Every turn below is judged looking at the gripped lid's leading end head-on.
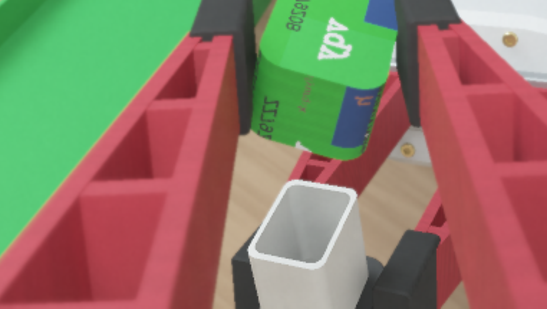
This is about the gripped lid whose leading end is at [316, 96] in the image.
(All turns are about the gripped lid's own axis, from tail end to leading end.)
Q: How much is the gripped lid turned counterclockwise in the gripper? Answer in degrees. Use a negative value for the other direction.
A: 13
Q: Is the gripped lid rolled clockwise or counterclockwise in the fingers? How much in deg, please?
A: counterclockwise, 13°
